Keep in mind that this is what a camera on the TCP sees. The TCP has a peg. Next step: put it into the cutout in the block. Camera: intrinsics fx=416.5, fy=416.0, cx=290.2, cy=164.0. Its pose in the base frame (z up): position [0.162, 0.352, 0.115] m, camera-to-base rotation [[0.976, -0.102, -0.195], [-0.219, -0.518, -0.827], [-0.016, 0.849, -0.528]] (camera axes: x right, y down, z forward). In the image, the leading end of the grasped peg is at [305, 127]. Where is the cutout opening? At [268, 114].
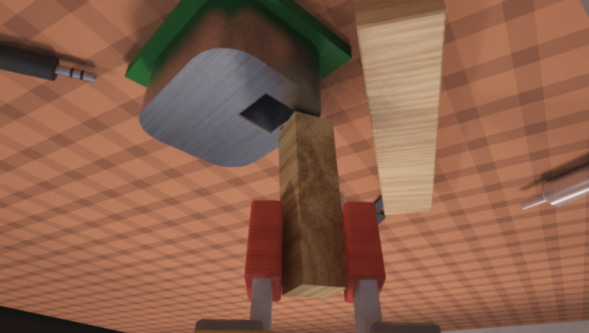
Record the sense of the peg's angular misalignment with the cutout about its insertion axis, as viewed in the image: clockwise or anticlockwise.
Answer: anticlockwise
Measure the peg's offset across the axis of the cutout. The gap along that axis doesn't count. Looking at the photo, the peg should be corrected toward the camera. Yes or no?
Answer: Yes
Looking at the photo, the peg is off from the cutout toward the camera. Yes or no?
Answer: No
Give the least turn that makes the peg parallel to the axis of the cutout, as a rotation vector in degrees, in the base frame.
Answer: [-3, -2, 0]
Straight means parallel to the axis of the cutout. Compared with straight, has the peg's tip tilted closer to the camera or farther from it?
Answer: Closer to the camera.
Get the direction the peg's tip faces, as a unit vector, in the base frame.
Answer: [-0.04, 0.06, -1.00]
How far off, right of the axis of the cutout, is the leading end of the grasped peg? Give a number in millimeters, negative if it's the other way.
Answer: +11.9
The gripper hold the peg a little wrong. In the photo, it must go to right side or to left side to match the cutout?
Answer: Left side
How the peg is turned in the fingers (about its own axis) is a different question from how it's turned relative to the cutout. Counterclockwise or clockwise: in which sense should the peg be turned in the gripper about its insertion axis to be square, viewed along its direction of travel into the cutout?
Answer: Counterclockwise
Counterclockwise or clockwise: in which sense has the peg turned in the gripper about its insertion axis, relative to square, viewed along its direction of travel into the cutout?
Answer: Clockwise
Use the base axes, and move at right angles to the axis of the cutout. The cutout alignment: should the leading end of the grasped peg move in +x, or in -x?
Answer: -x
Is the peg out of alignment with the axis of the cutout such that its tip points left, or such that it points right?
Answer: Left
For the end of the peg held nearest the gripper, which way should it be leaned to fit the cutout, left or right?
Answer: left
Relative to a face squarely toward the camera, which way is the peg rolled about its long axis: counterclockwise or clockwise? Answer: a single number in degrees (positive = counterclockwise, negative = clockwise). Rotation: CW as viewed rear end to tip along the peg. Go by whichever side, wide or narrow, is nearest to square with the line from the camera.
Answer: -28
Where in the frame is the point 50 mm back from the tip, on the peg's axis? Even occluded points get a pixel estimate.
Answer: [313, 279]
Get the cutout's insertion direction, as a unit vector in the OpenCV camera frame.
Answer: [0.02, -0.85, 0.53]
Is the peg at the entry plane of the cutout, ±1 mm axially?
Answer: Yes
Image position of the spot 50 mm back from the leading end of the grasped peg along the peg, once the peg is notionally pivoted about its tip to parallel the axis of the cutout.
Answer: [305, 276]
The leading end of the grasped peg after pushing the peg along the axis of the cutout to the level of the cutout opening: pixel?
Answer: [305, 125]
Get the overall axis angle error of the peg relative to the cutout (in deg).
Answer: 4 degrees
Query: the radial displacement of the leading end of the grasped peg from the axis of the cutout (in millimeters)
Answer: 12.9 mm
